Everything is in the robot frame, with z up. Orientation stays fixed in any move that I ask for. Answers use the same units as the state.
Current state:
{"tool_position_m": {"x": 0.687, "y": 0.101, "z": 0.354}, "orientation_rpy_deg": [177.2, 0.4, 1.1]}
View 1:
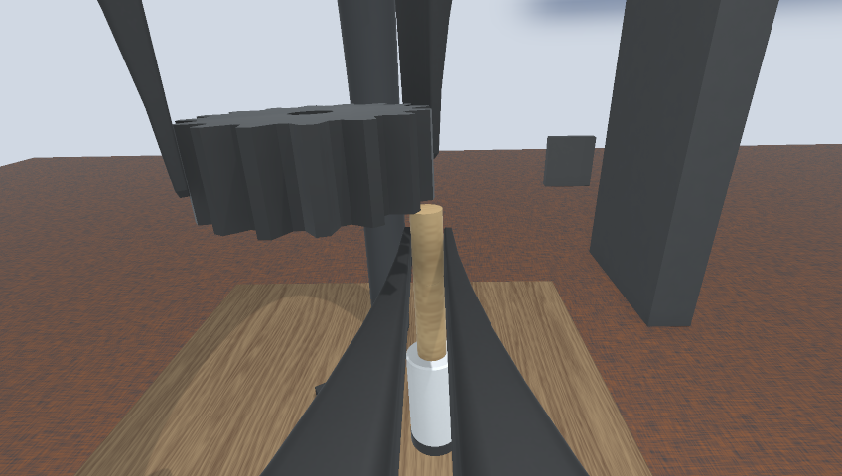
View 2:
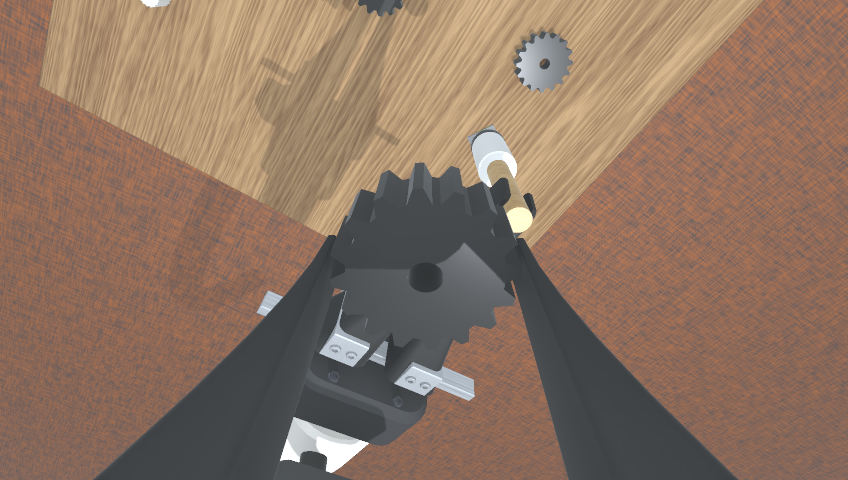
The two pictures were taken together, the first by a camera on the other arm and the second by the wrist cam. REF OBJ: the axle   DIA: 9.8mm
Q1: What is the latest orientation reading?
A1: [177.2, 0.4, 1.1]
